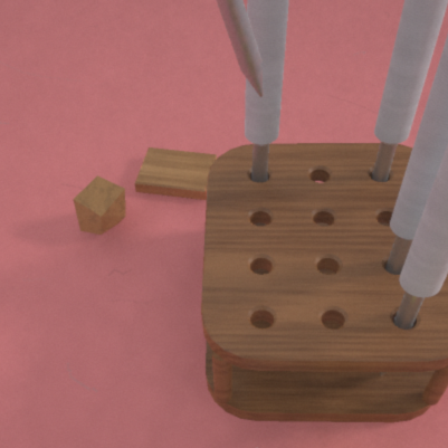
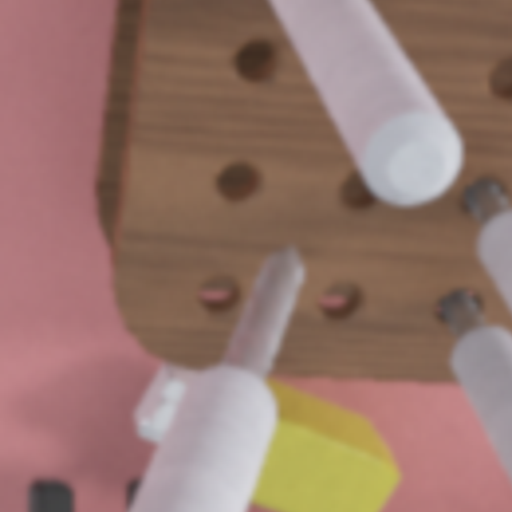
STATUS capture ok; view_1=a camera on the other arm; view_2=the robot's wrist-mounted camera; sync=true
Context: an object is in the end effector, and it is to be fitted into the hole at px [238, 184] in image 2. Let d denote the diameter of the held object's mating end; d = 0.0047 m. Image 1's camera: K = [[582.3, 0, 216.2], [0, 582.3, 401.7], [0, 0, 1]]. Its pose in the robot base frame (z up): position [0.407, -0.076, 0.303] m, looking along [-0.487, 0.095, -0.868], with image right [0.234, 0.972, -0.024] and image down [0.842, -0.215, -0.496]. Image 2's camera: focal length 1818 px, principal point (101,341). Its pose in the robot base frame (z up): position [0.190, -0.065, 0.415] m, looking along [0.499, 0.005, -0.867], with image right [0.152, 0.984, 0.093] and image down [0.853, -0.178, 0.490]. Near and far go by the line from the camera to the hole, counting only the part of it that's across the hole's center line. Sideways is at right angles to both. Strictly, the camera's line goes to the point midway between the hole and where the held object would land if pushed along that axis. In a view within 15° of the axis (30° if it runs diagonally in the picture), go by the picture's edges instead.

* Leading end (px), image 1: (261,95)
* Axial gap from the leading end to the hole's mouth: 41.1 mm
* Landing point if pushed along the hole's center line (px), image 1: (255,235)
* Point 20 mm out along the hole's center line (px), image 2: (262,248)
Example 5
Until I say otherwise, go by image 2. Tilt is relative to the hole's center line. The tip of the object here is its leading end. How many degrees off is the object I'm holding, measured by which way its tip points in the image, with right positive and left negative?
17°
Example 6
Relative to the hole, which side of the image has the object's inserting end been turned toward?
Right
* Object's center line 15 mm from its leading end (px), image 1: (238,27)
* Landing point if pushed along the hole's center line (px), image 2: (237,114)
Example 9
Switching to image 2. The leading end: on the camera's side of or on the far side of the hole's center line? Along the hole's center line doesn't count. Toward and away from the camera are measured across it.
Camera's side
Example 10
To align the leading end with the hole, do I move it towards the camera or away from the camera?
Away
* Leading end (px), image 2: (292,247)
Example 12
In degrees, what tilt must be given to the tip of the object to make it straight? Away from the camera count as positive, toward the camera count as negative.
-10°
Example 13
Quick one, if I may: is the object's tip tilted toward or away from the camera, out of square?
Away
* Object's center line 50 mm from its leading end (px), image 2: (209,456)
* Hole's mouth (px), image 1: (261,264)
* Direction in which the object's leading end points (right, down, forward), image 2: [0.25, -0.44, 0.86]
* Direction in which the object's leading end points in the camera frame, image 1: [0.36, 0.48, 0.80]
